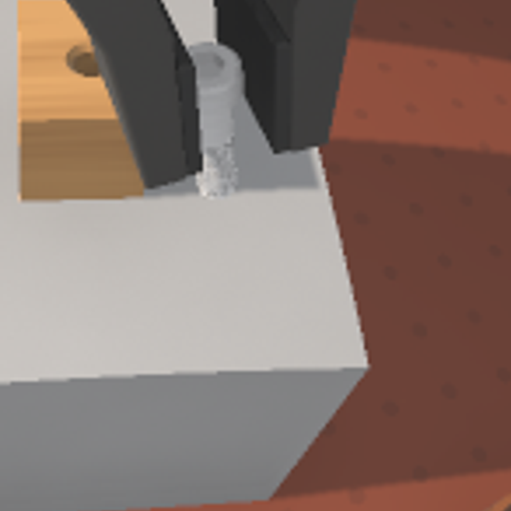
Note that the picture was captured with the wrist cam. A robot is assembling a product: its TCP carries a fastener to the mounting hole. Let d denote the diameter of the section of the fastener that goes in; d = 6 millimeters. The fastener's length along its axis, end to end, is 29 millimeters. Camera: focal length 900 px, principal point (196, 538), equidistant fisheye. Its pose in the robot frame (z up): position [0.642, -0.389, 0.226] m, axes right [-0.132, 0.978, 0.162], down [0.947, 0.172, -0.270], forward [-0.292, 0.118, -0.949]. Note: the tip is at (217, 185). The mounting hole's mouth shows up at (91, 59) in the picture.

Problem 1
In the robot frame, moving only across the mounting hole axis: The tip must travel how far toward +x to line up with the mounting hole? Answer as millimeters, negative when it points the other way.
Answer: -34
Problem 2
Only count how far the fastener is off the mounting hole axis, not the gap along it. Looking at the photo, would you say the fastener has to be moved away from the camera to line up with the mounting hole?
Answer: Yes
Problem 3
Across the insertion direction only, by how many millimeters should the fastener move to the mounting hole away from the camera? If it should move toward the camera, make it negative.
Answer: +35 mm
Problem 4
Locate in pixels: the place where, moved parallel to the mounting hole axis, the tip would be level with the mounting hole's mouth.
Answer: (204, 226)
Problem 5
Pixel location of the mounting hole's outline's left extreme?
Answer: (72, 56)
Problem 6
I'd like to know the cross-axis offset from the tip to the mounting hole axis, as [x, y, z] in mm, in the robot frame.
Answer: [-34.2, -25.7, 0.0]
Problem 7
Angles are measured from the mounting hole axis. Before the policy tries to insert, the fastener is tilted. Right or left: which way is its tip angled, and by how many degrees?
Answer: Right, 12.9 degrees
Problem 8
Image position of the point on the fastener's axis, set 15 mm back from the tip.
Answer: (211, 127)
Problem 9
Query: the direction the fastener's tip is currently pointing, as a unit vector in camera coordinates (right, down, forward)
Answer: [0.07, 0.19, 0.98]
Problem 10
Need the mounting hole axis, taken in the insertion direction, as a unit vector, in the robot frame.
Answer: [0.00, 0.00, -1.00]
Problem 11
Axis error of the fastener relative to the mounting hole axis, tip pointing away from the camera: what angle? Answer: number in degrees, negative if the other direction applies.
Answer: +6.3
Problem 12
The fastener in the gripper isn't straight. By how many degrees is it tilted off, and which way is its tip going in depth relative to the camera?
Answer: 6.3°, tip away from the camera
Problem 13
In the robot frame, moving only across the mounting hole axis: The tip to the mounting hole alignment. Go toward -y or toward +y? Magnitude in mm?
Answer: -y, 26 mm
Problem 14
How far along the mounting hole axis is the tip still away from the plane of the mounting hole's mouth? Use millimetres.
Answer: 11 mm
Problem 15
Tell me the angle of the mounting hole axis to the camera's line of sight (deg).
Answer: 46.2°
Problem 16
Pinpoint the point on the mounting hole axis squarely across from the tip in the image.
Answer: (96, 15)
